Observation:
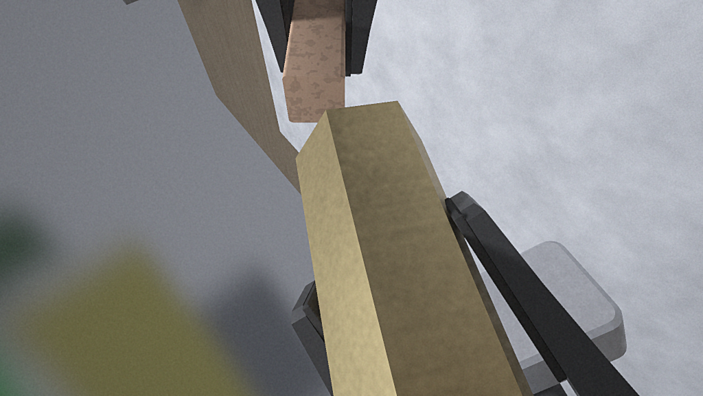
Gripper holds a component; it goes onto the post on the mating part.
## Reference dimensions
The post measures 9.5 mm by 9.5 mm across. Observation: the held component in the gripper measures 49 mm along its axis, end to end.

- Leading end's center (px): [359, 147]
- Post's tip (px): [315, 101]
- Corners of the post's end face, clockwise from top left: [281, 75], [345, 76], [344, 123], [289, 122]
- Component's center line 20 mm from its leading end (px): [392, 258]
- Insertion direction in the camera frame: [0.00, -0.83, 0.56]
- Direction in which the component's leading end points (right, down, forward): [-0.20, -0.80, 0.56]
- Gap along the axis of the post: 6 mm
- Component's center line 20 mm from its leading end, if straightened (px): [362, 262]
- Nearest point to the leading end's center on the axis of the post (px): [313, 128]
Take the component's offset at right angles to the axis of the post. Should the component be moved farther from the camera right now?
No
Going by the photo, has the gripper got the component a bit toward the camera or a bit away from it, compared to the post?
A bit away from the camera, 4 mm.
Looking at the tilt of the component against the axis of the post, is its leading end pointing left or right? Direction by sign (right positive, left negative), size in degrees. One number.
-12
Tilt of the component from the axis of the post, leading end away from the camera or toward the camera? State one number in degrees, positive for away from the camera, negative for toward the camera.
1
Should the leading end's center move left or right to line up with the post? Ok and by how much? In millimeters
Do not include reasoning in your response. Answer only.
Left, 7 mm
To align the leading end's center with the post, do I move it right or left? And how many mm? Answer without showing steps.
Left, 7 mm
